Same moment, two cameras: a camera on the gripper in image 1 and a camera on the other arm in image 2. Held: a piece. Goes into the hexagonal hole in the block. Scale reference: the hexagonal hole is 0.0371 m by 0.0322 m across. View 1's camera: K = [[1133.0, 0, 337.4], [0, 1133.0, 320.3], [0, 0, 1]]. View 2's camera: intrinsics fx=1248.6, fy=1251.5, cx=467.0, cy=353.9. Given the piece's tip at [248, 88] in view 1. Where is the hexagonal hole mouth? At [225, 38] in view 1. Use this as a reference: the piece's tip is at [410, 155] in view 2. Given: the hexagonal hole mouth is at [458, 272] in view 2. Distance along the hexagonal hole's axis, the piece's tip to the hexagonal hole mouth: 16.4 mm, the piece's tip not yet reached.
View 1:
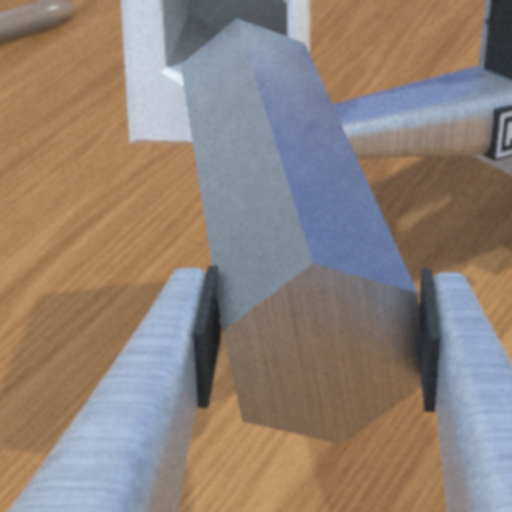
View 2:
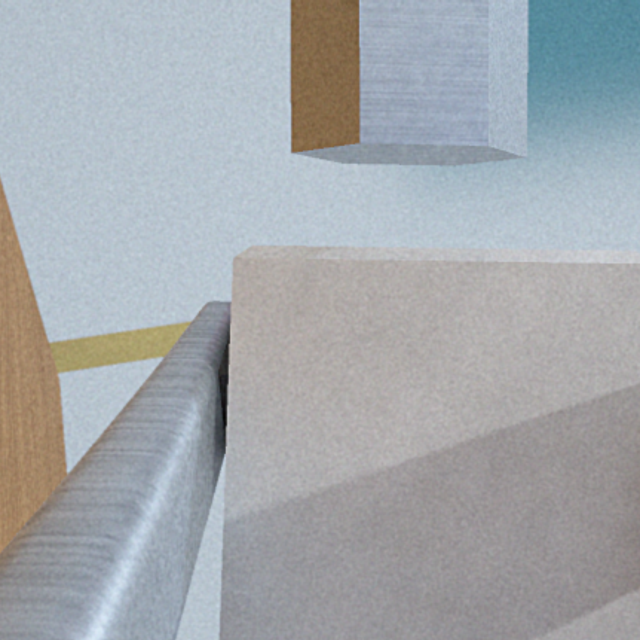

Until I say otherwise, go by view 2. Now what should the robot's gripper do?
Swing the piece's back end 10 degrees away from the viewer, pivoting on its tip. Twist it 9 degrees clockwise, as seen from its back end. Shift the piece 7.6 mm to the right and 7.1 mm away from the viewer. Then slide it straight in.
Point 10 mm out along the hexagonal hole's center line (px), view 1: [221, 50]
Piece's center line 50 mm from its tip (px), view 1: [273, 171]
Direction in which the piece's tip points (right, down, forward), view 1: [-0.17, -0.53, 0.83]
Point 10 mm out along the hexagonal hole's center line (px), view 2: [459, 208]
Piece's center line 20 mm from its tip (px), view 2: [410, 20]
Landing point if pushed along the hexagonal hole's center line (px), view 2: [408, 262]
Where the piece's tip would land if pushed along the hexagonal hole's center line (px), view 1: [253, 66]
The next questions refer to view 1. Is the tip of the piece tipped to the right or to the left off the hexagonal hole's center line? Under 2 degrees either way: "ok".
Left
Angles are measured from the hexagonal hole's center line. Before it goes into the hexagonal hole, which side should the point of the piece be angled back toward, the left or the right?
It should be angled back toward the right.
